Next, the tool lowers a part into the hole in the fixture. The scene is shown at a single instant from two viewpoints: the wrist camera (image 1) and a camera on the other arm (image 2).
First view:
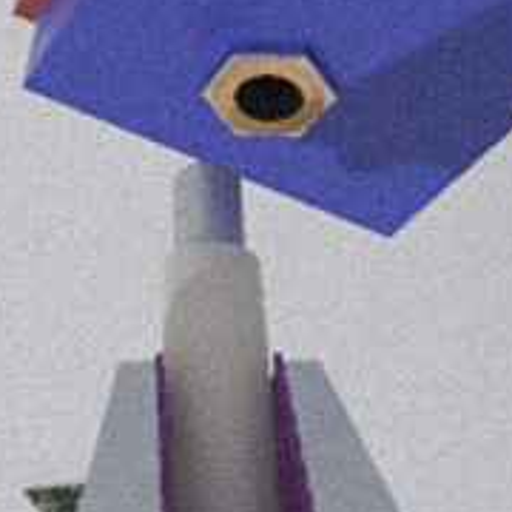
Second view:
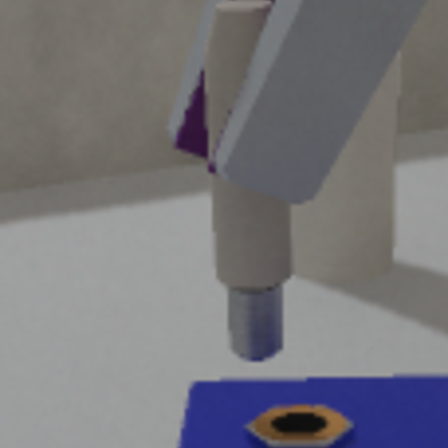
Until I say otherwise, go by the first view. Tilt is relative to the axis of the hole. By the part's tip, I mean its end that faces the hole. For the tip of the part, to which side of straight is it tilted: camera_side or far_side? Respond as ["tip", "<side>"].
["tip", "camera_side"]
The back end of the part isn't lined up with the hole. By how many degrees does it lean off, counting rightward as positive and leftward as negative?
+6°
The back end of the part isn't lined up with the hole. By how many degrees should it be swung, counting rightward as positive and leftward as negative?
-6°
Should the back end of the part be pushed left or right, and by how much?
Left, 6°
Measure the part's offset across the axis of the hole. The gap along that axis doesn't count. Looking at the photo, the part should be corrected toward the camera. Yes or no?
Yes
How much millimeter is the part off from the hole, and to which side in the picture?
7.5 mm to the left
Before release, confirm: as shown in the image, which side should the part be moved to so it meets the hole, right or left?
Right
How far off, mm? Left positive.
7.5 mm
